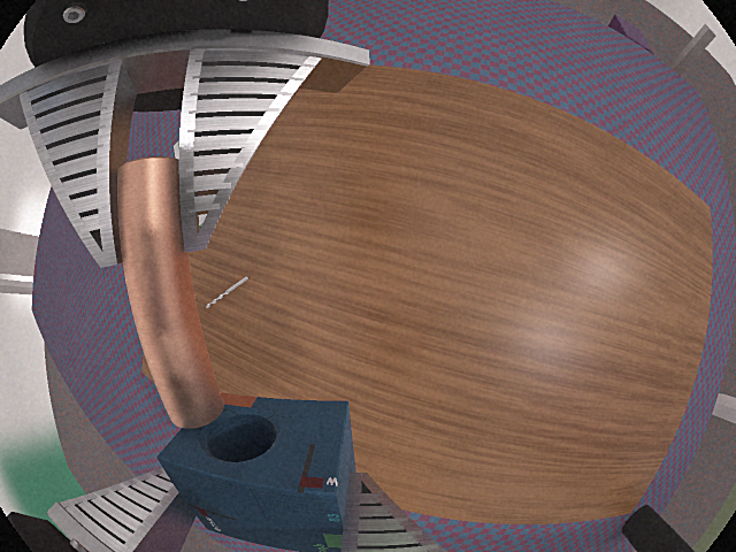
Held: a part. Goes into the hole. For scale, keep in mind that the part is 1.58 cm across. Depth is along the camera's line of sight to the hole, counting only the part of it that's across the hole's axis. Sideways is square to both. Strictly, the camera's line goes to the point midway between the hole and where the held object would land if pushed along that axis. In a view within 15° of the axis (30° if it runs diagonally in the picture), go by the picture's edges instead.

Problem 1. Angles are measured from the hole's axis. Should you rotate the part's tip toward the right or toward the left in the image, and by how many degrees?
Toward the left, 2°
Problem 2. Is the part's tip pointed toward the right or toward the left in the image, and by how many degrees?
Toward the right, 2°
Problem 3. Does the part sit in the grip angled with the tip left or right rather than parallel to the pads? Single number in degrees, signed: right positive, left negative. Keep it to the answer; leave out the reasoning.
0
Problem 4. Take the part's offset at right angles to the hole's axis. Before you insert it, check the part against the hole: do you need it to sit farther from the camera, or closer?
Closer
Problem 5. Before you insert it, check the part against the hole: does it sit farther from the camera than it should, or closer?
Farther
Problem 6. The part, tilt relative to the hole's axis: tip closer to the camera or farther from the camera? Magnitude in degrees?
2 deg farther
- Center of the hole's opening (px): (239, 432)
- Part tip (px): (196, 409)
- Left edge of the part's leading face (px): (170, 416)
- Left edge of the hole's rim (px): (204, 442)
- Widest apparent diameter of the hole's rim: 72 px
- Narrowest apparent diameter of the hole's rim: 46 px
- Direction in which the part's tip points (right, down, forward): [0.05, 0.98, 0.21]
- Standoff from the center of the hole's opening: 3.0 mm
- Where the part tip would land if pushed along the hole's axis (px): (200, 418)
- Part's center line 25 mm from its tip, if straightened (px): (170, 317)
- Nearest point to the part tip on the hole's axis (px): (235, 422)
